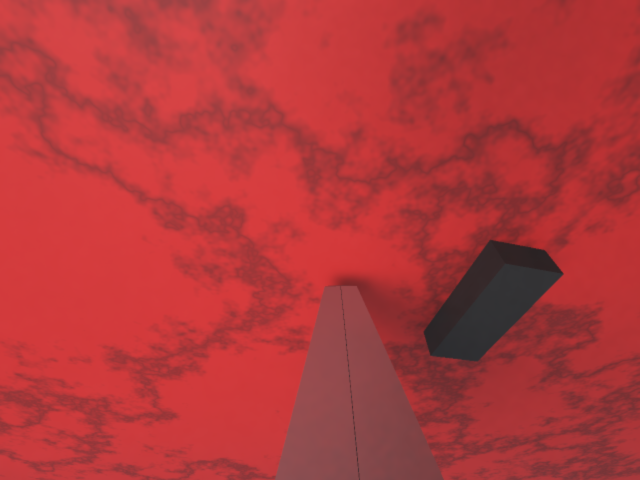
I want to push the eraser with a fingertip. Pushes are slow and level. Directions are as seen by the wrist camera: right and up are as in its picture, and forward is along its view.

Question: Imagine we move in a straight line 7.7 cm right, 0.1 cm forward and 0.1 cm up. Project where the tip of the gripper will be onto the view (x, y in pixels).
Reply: (538, 291)

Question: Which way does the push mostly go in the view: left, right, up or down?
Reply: right

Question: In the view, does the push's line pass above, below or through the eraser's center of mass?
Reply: Above it

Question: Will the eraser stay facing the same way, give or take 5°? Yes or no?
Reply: No
